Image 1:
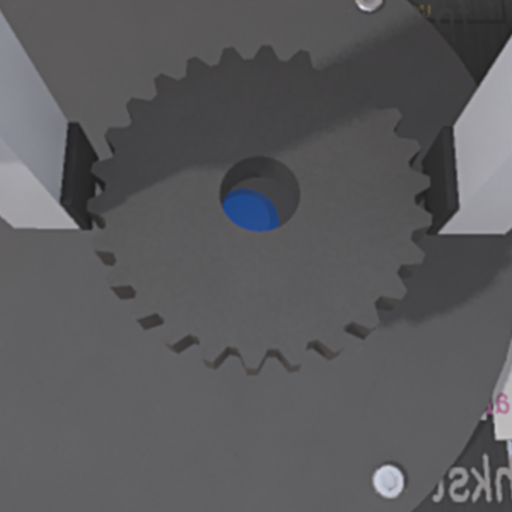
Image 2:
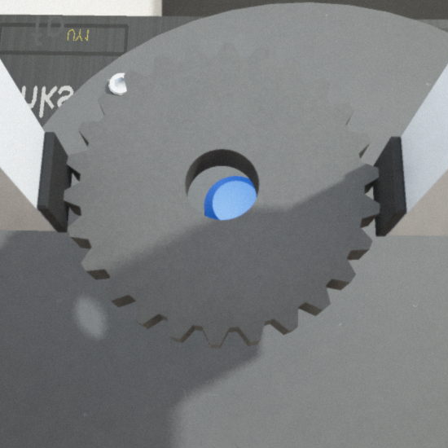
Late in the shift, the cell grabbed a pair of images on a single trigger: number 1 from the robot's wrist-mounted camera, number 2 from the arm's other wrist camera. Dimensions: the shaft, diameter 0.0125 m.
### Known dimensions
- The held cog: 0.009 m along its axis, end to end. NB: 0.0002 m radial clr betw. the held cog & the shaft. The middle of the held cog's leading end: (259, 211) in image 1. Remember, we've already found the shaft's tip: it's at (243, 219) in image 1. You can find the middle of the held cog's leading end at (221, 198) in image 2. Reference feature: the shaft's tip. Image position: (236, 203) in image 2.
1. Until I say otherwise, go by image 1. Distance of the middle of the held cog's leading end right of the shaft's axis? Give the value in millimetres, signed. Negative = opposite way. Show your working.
Leading end at (259, 211), shaft at (243, 219)
Gap along the axis ≈ 3.5 mm
Pushed straight on, it lands at (259, 217)
Its miss has a component of 15.9 px right
Scale that way ≈ 5.71 px/mm
Offset = 15.9 / 5.71 = 2.8 mm
Answer: 2.8

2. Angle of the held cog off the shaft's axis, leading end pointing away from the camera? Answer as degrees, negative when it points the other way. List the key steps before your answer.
Leading end at (259, 211)
10 mm back along its center line: (259, 190)
If it were straight, that would be at (259, 192)
The difference has a component of 2.3 px farther from the camera
At about 6.03 px/mm, that's 2.3 / 6.03 = 0.4 mm
Its rear end leans asin(0.4 / 10) = 2° that way, so its leading end points closer to the camera
Answer: -2

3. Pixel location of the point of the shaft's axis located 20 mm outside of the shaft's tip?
(241, 179)

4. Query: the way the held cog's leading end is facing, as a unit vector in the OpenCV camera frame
[0.00, 0.34, 0.94]

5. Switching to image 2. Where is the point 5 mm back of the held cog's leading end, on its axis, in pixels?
(222, 190)

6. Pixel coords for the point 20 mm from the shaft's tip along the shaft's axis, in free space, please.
(239, 164)

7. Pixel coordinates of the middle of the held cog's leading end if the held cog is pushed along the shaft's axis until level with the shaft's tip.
(221, 204)

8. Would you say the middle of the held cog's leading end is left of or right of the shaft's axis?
Left
